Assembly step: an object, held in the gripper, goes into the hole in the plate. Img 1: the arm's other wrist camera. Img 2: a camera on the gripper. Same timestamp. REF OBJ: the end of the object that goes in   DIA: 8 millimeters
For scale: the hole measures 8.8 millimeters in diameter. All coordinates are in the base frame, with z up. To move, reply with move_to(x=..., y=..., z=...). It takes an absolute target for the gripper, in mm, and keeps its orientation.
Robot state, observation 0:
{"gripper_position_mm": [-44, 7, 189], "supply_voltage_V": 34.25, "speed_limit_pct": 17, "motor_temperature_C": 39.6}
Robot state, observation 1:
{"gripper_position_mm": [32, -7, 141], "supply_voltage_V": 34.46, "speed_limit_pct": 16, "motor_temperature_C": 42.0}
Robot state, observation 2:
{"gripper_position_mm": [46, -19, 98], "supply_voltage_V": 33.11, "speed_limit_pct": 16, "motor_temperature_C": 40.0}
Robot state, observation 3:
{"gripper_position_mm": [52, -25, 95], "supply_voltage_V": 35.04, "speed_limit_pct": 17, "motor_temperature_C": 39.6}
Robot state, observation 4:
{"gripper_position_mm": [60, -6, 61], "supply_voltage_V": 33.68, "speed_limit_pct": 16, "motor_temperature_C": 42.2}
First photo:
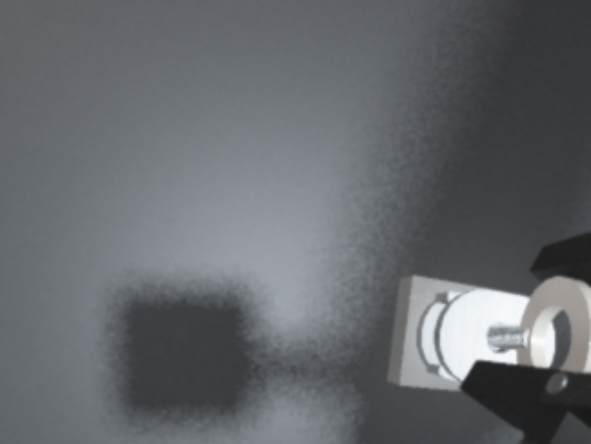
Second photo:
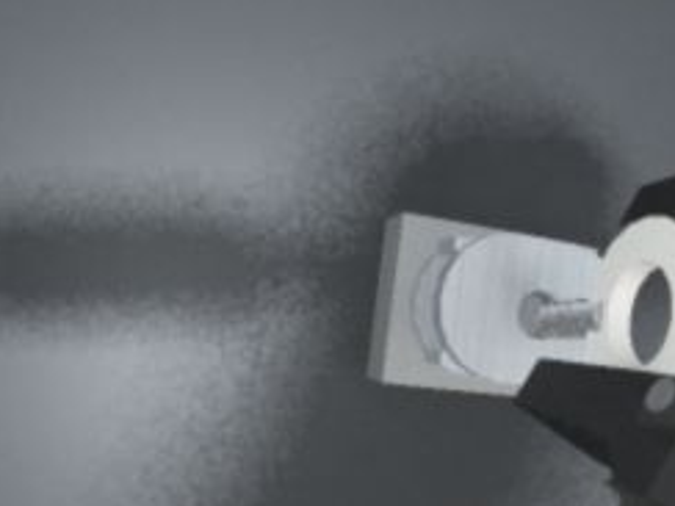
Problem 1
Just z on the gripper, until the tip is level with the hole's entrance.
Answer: move_to(x=60, y=-6, z=60)

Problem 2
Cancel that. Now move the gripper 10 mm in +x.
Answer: move_to(x=70, y=-6, z=61)

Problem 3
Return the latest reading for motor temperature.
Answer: 42.2 C
